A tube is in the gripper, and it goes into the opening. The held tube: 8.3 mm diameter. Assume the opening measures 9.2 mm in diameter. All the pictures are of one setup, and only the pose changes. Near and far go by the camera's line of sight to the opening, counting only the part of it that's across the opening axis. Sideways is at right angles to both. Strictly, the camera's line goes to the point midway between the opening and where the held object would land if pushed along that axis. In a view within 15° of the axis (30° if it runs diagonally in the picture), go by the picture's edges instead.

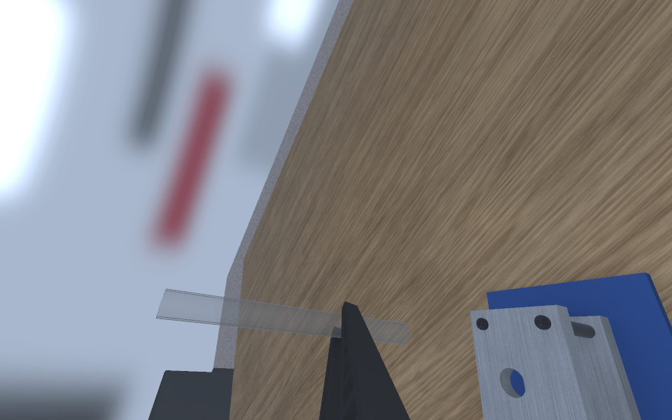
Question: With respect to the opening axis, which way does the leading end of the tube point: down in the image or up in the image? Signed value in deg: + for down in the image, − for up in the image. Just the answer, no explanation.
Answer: 0

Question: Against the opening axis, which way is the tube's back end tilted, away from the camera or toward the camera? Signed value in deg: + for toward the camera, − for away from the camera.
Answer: 0
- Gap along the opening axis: 0.0260 m

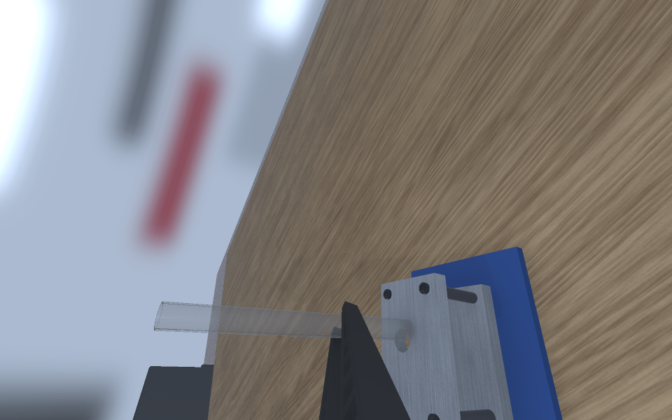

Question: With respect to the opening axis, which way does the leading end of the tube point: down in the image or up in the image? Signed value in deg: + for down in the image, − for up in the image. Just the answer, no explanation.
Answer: -2

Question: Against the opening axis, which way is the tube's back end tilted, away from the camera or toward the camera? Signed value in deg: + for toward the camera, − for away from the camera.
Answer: -7
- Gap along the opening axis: 0.0009 m

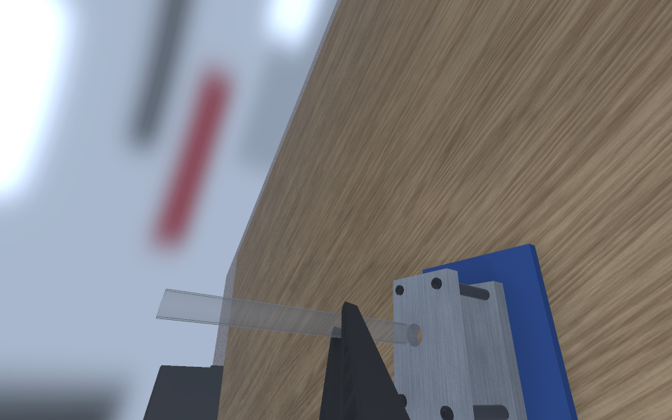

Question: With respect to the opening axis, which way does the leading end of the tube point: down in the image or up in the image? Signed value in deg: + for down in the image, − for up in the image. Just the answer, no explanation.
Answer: 0

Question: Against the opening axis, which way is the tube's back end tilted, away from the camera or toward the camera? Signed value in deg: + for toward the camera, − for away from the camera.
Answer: 0
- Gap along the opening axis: 0.0057 m

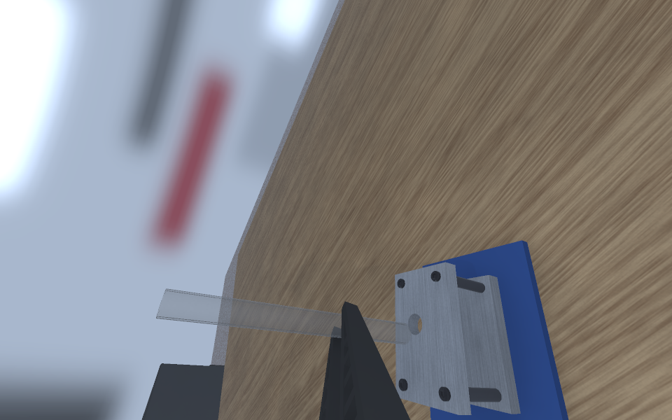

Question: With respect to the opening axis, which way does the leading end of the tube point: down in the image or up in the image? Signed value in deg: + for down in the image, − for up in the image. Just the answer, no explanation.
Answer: 0

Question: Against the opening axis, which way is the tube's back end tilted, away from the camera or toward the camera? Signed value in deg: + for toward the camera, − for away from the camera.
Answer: 0
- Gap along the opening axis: 0.0117 m

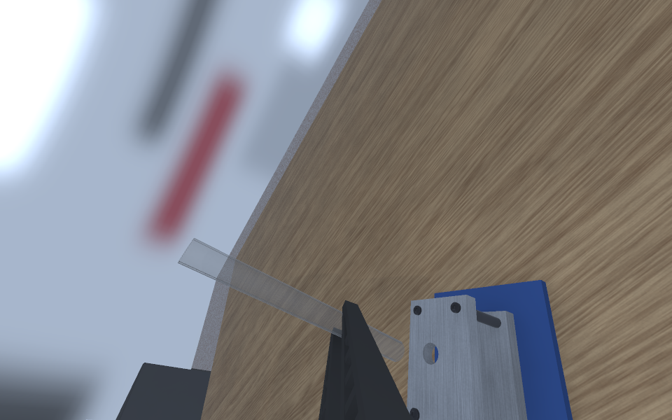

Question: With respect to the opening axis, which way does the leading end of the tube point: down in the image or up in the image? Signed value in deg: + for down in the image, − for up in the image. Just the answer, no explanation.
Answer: 8

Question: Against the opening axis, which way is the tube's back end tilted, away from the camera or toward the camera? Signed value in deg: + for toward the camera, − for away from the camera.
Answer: 3
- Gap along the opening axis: 0.0236 m

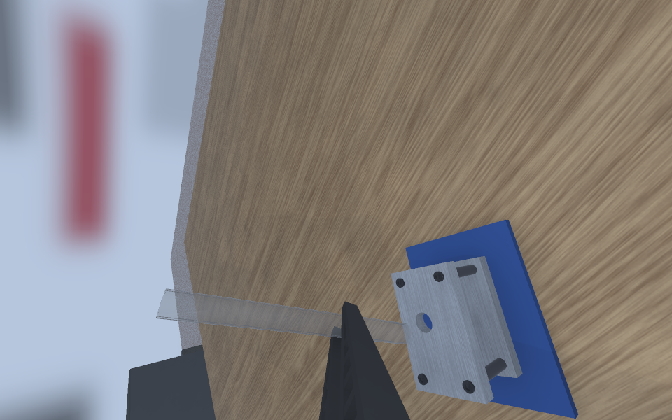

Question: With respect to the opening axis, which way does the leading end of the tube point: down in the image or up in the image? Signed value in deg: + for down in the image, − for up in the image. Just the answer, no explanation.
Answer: 19

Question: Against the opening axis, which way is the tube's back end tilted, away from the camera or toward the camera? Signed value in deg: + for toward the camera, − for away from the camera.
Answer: -2
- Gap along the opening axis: 0.0196 m

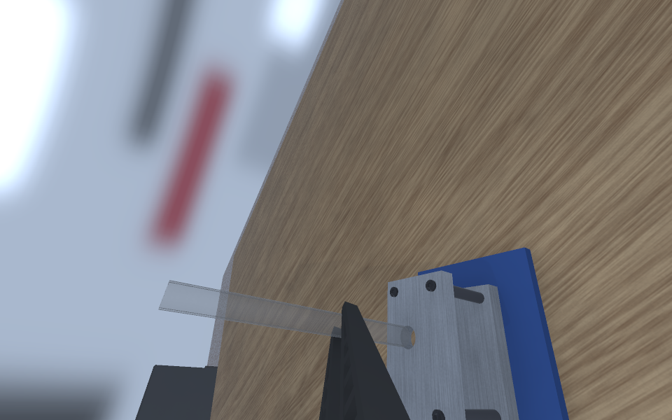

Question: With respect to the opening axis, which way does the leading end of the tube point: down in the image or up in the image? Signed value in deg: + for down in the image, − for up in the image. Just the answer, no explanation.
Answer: 1

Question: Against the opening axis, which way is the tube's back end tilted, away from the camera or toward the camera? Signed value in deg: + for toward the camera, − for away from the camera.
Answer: 1
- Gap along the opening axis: 0.0028 m
